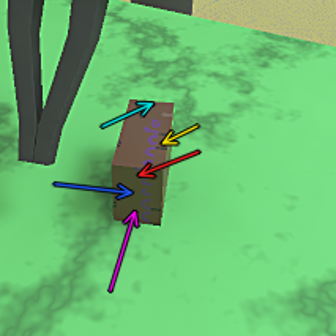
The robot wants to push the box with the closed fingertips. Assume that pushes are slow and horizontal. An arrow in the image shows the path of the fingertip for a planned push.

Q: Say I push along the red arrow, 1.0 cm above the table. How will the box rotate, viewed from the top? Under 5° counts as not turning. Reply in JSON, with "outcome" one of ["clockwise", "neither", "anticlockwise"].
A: {"outcome": "anticlockwise"}
